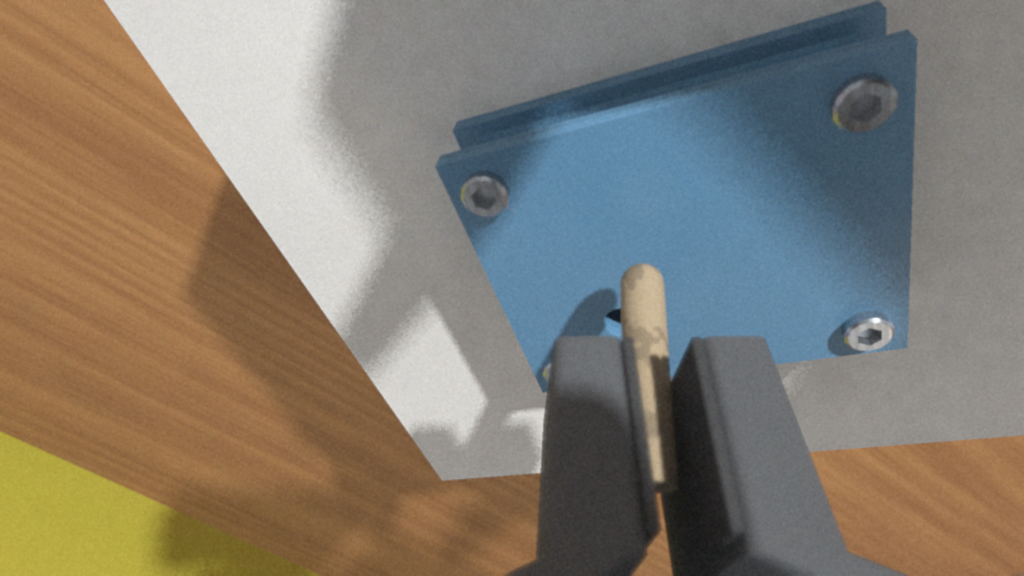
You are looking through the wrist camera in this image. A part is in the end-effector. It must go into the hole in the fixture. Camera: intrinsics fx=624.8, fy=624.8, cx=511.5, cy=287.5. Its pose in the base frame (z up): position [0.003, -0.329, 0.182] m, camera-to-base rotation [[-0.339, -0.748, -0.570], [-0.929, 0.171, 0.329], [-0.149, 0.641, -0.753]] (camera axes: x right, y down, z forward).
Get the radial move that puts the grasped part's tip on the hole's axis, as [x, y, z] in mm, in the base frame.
[-13.9, 5.8, 0.0]
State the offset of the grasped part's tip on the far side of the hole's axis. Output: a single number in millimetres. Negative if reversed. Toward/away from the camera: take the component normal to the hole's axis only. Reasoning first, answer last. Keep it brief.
Tip at [641, 267], hole at [623, 322]
Gap along the axis ≈ 4.8 mm
Pushed straight in, it lands at [640, 246]
Its miss has a component of 76.5 px closer to the camera
Scale that way ≈ 5.14 px/mm
Offset = 76.5 / 5.14 = 14.9 mm
=> -14.9
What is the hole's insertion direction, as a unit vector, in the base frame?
[0.00, 0.00, -1.00]
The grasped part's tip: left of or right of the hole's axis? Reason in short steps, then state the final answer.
Tip at [641, 267], hole at [623, 322]
Gap along the axis ≈ 4.8 mm
Pushed straight in, it lands at [640, 246]
Its miss has a component of 16.8 px right
Scale that way ≈ 6.8 px/mm
Offset = 16.8 / 6.8 = 2.5 mm
=> Right
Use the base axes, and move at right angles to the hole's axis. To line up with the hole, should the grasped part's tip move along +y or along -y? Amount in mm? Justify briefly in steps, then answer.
Move right ≈ -2.5 mm, along [-0.23, -0.97, 0.00]
Move farther from the camera ≈ 14.9 mm, along [-0.97, 0.23, 0.00]
y: -2.5 × -0.97 + 14.9 × 0.23 = 5.9 mm
=> +y, 5.9 mm
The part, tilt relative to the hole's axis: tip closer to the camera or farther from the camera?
Closer
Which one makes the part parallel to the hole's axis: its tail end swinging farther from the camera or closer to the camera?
Closer
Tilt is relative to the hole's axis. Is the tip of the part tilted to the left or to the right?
The tip is tilted to the left.
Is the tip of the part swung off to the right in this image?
No.
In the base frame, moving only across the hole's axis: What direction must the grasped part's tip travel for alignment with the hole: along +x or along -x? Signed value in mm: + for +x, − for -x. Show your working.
Move right ≈ -2.5 mm, along [-0.23, -0.97, 0.00]
Move farther from the camera ≈ 14.9 mm, along [-0.97, 0.23, 0.00]
x: -2.5 × -0.23 + 14.9 × -0.97 = -13.9 mm
=> -13.9
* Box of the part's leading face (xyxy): [631, 261, 650, 272]
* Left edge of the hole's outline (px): [603, 322]
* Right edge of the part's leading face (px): [650, 266]
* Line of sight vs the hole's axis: 43 degrees
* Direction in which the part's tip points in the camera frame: [0.07, -0.85, 0.52]
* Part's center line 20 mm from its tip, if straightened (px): [642, 377]
